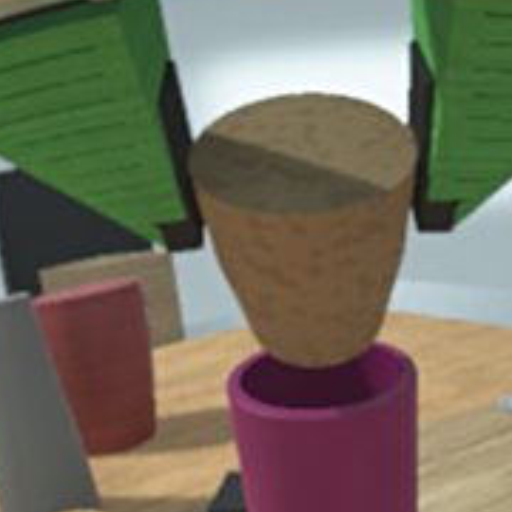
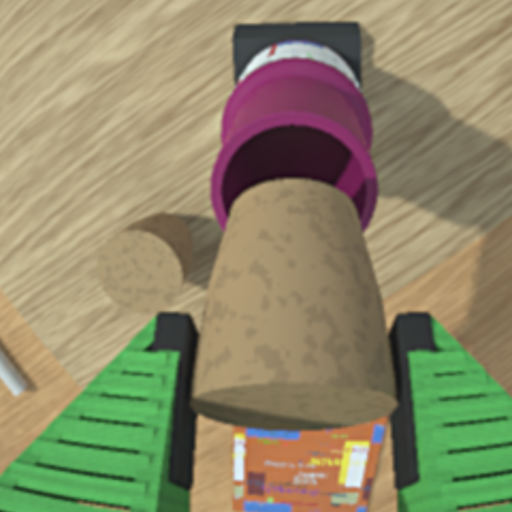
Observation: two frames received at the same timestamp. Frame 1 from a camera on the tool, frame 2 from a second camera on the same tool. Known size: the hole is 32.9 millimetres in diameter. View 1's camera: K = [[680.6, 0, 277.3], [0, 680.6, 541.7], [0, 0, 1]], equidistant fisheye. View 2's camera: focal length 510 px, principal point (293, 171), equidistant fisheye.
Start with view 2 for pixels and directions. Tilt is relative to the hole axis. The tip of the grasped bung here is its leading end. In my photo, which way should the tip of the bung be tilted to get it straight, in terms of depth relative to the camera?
Away from the camera

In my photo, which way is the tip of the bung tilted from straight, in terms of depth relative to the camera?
Toward the camera
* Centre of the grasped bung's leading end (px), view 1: (316, 314)
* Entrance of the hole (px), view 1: (320, 371)
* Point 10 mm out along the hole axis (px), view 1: (316, 324)
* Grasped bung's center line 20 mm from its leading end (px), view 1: (309, 237)
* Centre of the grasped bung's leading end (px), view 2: (293, 219)
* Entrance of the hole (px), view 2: (293, 194)
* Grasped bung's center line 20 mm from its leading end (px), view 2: (293, 309)
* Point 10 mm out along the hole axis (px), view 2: (292, 214)
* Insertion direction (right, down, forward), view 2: [0.02, -0.36, 0.93]
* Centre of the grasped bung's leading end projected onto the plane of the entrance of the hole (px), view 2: (294, 195)
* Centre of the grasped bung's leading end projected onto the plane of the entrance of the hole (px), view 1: (322, 371)
